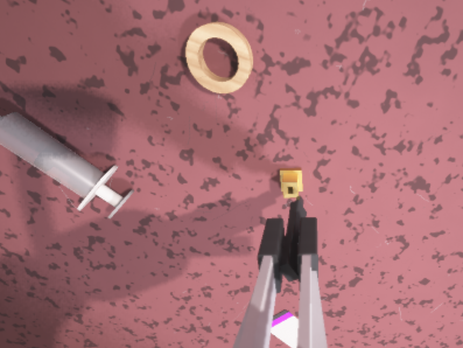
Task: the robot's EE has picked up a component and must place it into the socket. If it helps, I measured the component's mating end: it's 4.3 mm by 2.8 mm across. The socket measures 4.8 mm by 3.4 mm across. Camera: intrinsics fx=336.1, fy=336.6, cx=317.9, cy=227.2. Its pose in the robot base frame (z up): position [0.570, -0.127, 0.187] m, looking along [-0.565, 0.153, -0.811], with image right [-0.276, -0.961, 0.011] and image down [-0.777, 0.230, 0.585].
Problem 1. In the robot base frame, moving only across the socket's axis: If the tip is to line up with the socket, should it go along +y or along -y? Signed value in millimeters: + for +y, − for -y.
5.1

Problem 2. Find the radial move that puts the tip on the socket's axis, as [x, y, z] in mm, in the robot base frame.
[3.7, 5.1, 0.0]

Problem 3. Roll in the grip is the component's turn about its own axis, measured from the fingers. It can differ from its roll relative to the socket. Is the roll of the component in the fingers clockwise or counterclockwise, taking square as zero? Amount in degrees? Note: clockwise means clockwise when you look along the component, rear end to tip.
Can't tell exactly from this view: somewhere between 15.0° counterclockwise and 58.0° counterclockwise. A closer look or another angle would help.

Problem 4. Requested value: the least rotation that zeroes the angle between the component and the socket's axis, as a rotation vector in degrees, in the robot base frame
[3, 1, 0]

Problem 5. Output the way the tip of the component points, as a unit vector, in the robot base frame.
[0.01, -0.06, -1.00]

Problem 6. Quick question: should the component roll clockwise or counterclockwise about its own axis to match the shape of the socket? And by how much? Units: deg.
Hard to tell from this view: probably between 42.0° clockwise and 1.0° counterclockwise. A closer look or another angle would help.

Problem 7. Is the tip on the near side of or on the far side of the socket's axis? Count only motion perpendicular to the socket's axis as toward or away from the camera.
Far side

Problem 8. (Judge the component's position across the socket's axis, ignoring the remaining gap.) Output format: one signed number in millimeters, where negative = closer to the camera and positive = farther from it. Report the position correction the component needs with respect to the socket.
-1.4

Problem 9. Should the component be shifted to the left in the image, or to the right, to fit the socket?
It should be shifted to the left.

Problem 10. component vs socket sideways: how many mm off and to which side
6.2 mm, right

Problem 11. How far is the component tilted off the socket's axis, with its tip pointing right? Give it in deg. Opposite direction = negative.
2.8

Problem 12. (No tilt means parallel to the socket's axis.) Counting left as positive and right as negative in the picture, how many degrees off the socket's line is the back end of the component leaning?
2.8°

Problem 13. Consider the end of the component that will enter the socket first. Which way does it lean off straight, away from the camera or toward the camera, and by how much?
Toward the camera, 2.1°

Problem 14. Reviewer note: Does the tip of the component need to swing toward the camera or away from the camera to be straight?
The tip needs to swing 2.1° away from the camera.

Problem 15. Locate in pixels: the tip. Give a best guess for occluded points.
(300, 197)

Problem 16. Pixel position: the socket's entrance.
(290, 190)

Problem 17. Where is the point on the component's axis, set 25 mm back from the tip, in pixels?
(296, 224)

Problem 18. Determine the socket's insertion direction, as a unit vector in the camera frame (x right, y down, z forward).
[-0.01, -0.59, 0.81]

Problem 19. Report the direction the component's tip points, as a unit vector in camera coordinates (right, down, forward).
[0.04, -0.61, 0.79]

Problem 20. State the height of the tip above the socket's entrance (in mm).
5.0

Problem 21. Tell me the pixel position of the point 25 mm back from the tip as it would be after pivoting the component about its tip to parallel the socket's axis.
(298, 222)

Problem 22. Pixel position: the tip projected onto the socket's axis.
(289, 194)

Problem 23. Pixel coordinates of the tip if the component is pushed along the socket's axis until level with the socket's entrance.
(300, 193)
